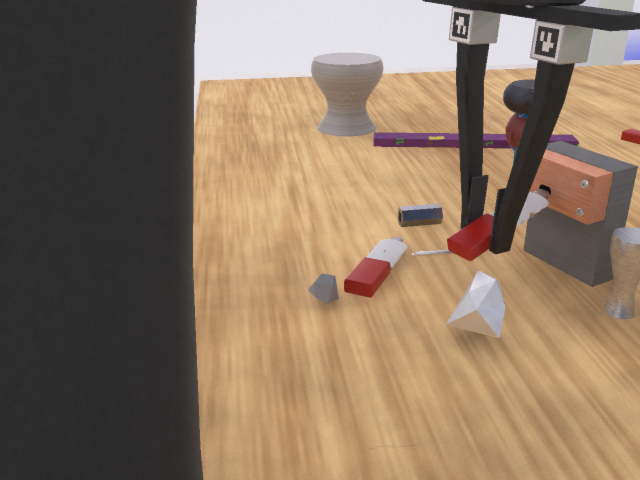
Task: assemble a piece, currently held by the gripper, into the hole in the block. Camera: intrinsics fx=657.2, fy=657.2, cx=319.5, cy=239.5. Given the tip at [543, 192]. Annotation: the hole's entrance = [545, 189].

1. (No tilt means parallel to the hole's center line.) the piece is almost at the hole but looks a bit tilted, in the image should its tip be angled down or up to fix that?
its tip should be angled down.

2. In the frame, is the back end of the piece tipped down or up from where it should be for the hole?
down

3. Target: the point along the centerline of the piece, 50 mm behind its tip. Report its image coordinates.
[483, 233]

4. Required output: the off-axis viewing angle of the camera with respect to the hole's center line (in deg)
45 deg

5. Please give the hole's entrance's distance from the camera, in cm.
39.9 cm

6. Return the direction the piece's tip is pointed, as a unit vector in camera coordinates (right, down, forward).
[0.79, -0.47, 0.40]

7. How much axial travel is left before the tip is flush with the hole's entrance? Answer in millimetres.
0.9 mm

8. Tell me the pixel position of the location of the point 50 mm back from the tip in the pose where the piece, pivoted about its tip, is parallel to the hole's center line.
[476, 210]

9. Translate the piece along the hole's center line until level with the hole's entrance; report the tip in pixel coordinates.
[544, 192]
